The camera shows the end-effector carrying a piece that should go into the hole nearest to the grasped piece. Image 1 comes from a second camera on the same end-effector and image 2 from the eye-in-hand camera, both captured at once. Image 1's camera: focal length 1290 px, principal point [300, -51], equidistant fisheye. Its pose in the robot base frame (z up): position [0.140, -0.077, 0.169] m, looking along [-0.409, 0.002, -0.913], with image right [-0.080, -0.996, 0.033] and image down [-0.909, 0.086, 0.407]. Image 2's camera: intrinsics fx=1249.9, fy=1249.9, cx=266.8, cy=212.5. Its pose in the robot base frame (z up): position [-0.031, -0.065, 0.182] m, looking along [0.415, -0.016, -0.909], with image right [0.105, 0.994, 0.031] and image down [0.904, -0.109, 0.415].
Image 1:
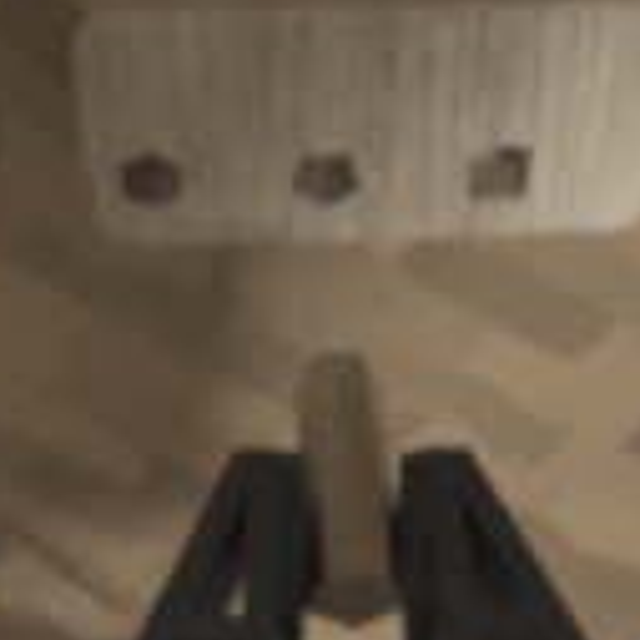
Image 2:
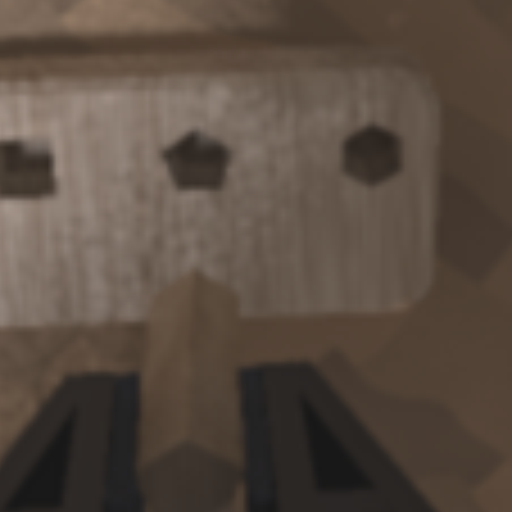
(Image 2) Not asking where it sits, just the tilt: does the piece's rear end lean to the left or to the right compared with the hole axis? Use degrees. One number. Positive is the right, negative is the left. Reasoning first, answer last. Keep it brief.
Tip at [196, 308]
30 mm back along its center line: [189, 470]
If it were straight, that would be at [189, 470]
The difference has a component of 0.0 px to the left
At about 11.11 px/mm, that's 0.0 / 11.11 = 0.0 mm
Its rear end leans asin(0.0 / 30) = 0° that way
Final answer: 0
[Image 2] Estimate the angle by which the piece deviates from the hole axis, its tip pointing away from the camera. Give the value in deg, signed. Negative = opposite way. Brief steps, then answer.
Tip at [196, 308]
30 mm back along its center line: [189, 470]
If it were straight, that would be at [189, 470]
The difference has a component of 0.0 px further from the camera
At about 9.15 px/mm, that's 0.0 / 9.15 = 0.0 mm
Its rear end leans asin(0.0 / 30) = 0° that way
Final answer: 0
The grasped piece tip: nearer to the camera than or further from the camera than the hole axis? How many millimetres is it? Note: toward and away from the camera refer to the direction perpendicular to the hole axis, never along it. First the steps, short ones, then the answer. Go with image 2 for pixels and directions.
Image 2: tip at [196, 308], hole at [197, 162]
Image 1: tip at [338, 379], hole at [325, 178]
Let g be the gap along the axis, d the offset away from image 2's camera, and s the offset to the right in image 2
s ≈ 0.8 mm
In image 2 it looks 16.4 mm out along the axis: 0.38 g + 0.93 d - 0.01 s = 16.4
In image 1 it looks 23.5 mm out along the axis: 0.56 g - 0.81 d - 0.14 s = 23.5
Solving: g = 42.5 mm, d = 0.3 mm
Final answer: 0.3 mm further
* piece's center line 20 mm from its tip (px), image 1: [348, 507]
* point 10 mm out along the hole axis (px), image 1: [329, 219]
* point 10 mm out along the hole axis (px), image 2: [196, 190]
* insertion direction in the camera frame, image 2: [-0.03, -0.41, 0.91]
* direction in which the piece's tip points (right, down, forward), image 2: [-0.03, -0.41, 0.91]
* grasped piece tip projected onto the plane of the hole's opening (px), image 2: [202, 165]
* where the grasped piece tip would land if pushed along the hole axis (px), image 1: [321, 176]
